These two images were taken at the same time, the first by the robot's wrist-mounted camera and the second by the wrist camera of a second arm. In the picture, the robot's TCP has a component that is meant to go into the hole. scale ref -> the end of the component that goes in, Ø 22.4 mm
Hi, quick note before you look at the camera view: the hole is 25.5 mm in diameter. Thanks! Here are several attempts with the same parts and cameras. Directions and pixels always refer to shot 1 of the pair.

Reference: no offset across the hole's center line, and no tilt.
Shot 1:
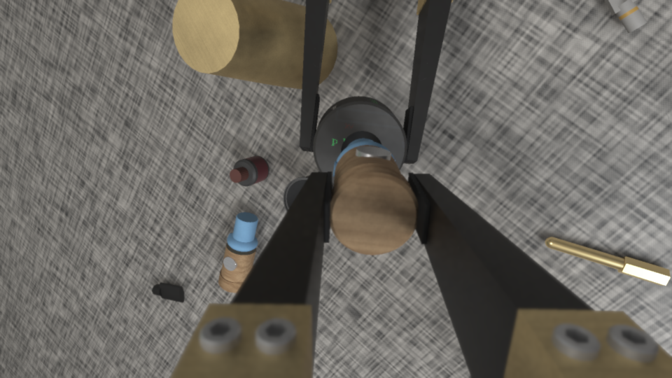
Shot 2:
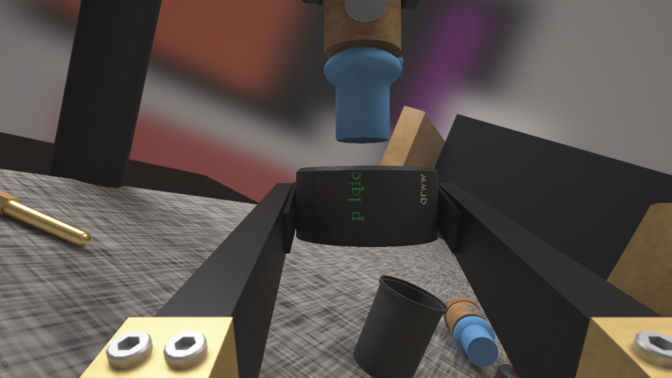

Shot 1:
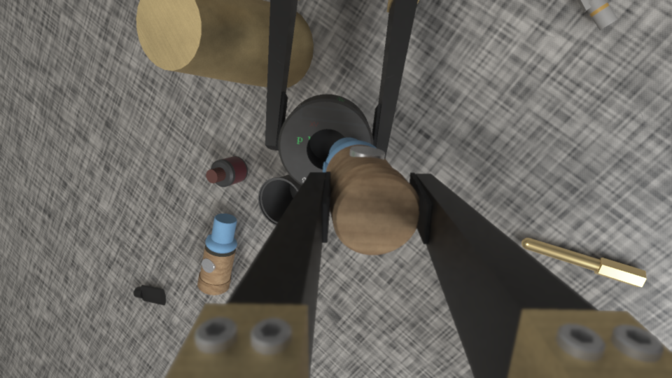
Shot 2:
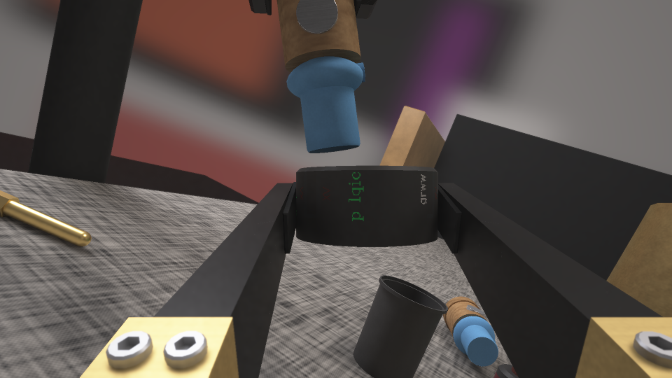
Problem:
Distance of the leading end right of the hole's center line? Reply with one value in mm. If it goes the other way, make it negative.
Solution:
11.7
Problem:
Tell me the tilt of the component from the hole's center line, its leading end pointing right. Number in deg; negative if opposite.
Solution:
-7.1
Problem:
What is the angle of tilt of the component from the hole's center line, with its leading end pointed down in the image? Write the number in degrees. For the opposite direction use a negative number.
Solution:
-1.1
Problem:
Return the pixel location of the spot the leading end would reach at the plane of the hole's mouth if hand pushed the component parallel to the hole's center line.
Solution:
(347, 152)
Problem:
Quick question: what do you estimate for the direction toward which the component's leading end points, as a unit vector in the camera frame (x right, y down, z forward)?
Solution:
[-0.11, -0.35, 0.93]
